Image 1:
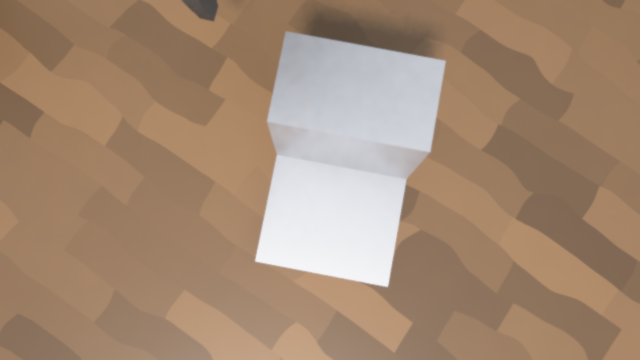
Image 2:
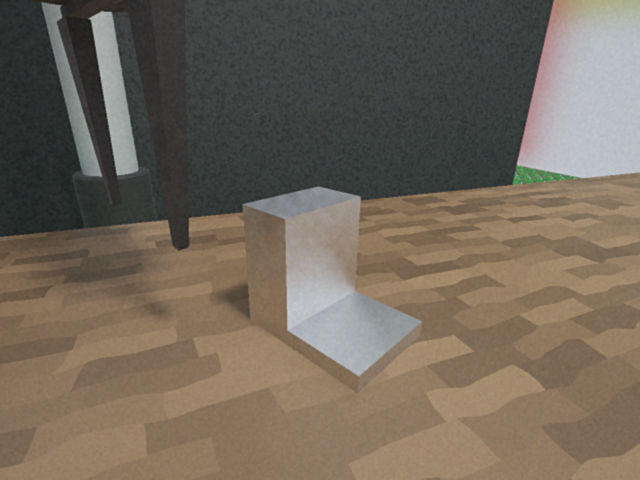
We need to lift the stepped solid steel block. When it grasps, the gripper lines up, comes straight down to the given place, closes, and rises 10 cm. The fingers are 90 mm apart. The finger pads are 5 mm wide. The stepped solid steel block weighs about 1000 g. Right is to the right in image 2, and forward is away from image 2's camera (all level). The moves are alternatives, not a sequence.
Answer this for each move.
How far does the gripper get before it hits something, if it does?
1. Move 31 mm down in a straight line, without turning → All the way
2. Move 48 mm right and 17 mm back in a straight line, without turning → All the way
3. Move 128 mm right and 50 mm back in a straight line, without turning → About 109 mm
